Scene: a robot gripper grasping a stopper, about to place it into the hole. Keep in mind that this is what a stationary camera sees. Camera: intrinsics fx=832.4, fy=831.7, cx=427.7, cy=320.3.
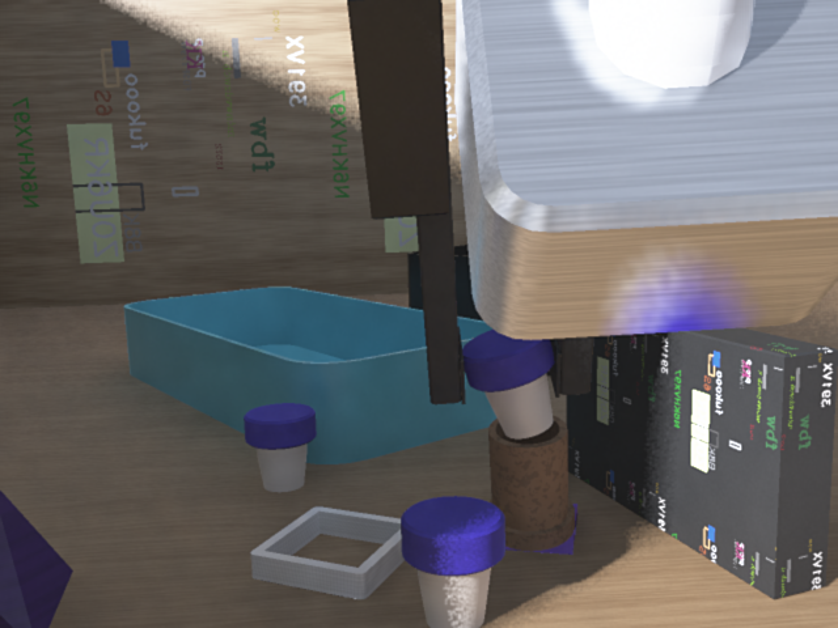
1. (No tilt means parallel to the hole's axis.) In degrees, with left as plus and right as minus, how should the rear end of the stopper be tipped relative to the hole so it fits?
-14°

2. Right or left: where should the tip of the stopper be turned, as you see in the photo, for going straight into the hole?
left

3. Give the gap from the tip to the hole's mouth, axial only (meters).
0.0031 m

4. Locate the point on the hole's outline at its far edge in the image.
(527, 414)

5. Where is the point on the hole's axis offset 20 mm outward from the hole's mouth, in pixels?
(525, 370)

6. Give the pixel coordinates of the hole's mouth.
(527, 428)

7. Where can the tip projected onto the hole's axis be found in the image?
(527, 419)

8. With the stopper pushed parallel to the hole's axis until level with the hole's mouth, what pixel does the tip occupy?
(529, 434)

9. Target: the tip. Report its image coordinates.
(528, 426)

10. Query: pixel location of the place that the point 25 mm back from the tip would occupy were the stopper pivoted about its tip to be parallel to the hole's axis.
(526, 351)

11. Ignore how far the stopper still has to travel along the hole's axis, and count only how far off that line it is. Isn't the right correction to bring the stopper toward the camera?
No

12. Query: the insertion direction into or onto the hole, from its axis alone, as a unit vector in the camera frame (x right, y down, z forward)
[0.07, 0.94, 0.34]
